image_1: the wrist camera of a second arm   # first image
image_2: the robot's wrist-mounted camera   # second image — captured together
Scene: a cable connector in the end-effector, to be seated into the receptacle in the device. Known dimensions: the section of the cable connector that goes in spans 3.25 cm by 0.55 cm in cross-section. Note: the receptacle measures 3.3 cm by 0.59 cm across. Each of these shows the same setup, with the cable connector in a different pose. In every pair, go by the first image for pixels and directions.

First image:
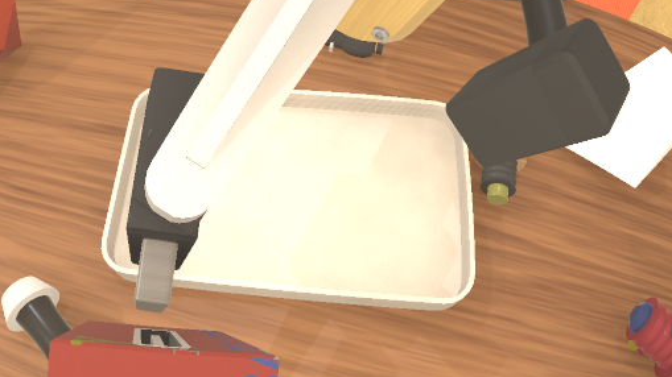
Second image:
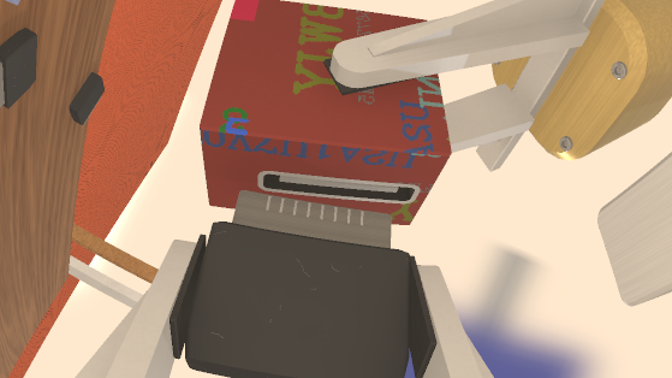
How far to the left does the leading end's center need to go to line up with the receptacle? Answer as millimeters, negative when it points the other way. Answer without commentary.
-1.8
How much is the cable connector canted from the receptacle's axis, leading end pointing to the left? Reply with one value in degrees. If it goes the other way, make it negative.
3.2
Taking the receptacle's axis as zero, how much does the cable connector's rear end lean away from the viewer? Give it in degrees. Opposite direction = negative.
4.0
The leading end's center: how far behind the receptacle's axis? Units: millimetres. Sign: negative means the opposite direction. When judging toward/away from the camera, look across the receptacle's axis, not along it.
4.8
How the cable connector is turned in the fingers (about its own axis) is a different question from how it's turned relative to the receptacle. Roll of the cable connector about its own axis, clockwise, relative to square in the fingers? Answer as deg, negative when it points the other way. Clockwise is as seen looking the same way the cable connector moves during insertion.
2.0
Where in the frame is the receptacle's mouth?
[158, 336]
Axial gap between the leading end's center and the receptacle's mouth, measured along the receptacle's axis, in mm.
4.7 mm

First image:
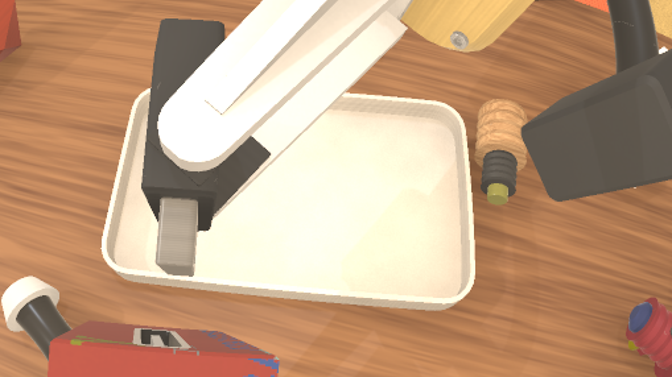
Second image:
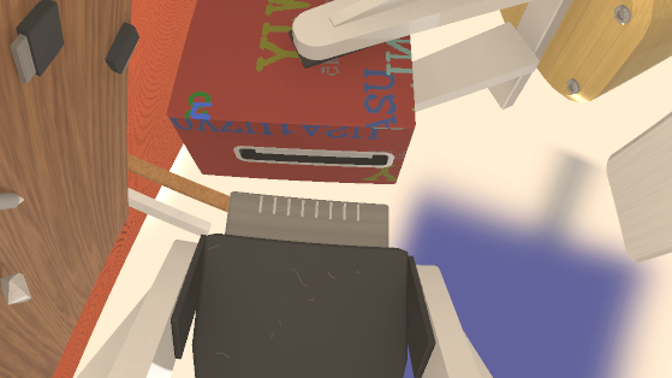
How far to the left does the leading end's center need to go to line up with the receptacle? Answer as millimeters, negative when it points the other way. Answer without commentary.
2.4
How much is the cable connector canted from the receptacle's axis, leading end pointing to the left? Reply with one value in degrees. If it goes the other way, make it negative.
0.0
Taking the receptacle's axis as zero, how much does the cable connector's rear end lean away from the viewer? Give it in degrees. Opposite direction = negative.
0.0
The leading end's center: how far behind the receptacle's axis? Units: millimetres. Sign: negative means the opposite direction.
0.2
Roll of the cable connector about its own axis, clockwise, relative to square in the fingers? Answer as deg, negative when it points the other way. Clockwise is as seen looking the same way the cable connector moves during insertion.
0.1
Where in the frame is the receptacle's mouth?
[158, 336]
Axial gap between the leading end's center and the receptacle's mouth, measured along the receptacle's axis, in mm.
11.4 mm
